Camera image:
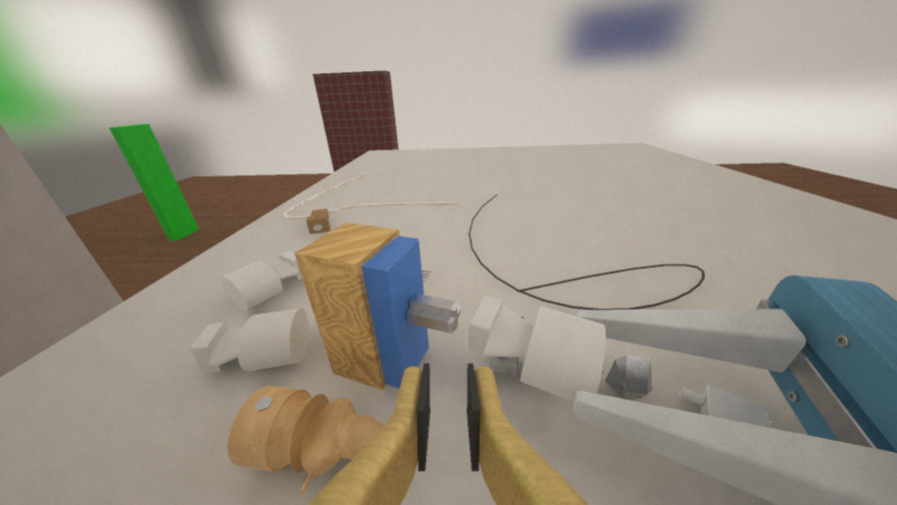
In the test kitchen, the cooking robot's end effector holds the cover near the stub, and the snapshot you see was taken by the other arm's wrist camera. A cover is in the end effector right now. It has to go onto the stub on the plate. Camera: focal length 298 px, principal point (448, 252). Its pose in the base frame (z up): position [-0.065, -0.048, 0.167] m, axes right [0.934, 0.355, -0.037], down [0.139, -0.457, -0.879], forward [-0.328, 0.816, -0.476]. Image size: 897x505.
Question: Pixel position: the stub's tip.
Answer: (456, 318)

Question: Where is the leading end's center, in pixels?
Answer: (476, 322)

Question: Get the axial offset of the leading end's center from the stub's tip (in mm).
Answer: 11.2

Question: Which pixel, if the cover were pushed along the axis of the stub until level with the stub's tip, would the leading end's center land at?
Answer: (457, 318)

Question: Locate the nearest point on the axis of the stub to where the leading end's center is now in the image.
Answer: (475, 322)

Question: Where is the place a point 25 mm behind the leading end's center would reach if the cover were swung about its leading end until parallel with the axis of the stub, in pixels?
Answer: (522, 333)

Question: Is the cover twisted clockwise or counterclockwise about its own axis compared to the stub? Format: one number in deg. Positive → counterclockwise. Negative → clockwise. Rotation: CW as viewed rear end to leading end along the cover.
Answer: 5

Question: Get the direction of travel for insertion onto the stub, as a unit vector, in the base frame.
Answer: [-1.00, 0.00, 0.00]

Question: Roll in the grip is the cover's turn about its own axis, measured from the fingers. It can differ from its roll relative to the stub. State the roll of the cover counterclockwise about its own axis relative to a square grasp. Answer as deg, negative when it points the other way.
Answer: 0

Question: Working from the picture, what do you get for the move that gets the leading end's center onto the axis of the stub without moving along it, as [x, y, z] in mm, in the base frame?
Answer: [0.0, -1.5, 1.5]

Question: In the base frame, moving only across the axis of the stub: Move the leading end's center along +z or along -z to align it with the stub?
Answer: +z

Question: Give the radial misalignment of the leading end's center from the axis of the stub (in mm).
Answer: 2.1
